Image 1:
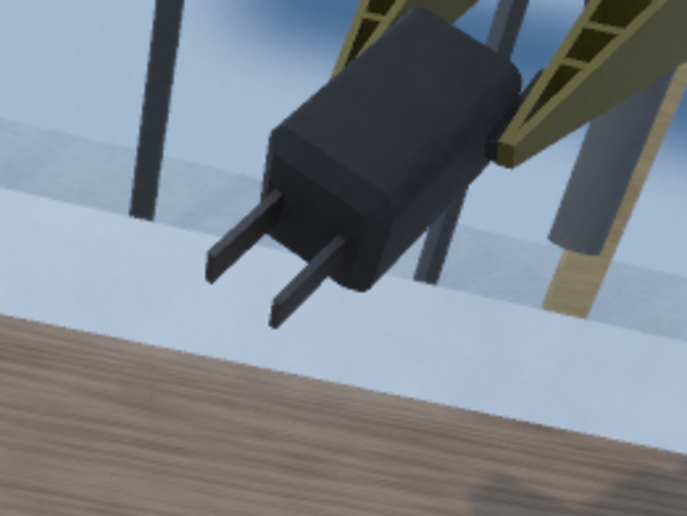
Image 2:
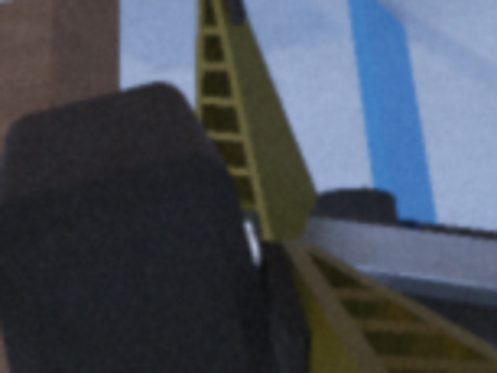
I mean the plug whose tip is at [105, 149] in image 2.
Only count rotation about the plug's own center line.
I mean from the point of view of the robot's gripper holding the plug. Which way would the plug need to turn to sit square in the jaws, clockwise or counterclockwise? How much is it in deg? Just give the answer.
16.1 degrees clockwise
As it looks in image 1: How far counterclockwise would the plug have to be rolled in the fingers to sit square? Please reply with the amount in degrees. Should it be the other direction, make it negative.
16.1
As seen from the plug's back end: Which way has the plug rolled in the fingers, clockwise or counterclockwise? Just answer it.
Counterclockwise
